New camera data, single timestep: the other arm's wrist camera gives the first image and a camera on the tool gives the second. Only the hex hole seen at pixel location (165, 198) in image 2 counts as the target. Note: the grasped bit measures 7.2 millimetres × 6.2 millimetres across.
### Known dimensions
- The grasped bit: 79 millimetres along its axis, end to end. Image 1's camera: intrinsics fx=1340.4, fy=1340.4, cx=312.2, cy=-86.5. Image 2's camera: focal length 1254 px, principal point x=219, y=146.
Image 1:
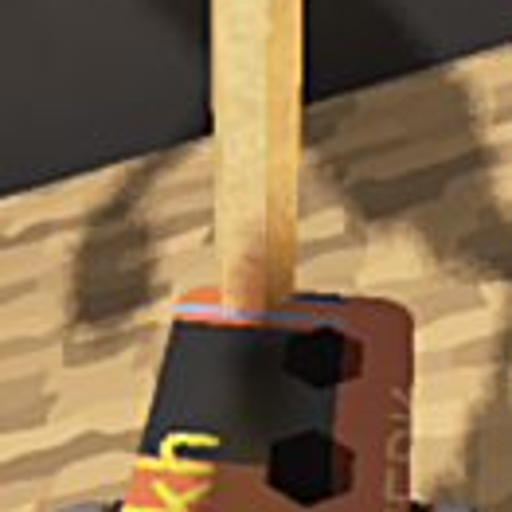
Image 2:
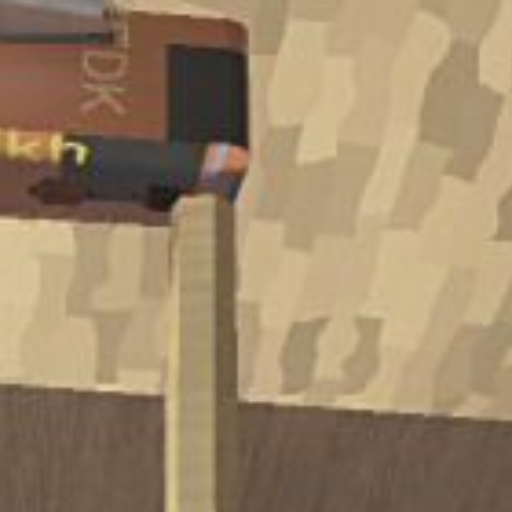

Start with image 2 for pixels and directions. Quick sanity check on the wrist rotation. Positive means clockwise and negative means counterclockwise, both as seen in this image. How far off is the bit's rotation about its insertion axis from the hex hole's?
-19°
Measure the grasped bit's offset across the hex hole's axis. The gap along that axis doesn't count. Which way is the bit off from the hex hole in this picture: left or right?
right
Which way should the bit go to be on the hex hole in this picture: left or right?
left
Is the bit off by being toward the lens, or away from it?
Toward the lens, 5.8 mm.
